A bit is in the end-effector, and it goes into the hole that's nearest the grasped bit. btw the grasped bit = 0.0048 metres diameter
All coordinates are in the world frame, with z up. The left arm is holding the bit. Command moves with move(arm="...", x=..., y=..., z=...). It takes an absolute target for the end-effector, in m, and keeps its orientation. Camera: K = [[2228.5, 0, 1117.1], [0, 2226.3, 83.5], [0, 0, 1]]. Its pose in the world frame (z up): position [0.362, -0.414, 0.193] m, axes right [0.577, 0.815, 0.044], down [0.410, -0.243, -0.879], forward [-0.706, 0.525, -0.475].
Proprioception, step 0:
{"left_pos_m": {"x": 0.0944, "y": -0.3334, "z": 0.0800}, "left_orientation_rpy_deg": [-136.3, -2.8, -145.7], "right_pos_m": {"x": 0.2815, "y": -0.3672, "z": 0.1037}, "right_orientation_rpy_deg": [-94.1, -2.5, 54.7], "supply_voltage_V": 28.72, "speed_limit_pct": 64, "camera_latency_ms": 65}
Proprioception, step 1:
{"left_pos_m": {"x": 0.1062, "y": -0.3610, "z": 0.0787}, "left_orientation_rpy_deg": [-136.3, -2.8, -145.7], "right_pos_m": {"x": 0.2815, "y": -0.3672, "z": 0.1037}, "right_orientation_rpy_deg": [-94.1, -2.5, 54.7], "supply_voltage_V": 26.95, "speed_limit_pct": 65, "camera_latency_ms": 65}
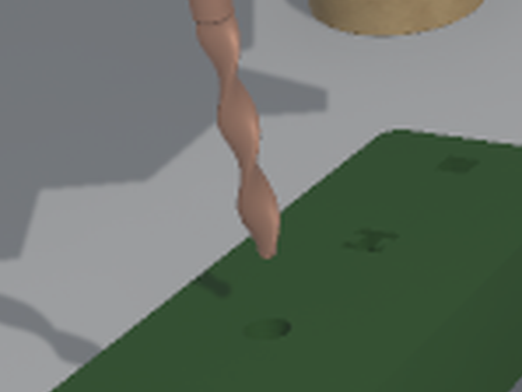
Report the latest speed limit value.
65%

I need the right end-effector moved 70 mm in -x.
move(arm="right", x=0.2115, y=-0.3672, z=0.1037)

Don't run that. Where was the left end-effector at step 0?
{"x": 0.0944, "y": -0.3334, "z": 0.0800}

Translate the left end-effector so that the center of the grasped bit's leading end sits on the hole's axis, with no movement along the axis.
move(arm="left", x=0.1081, y=-0.3624, z=0.0790)
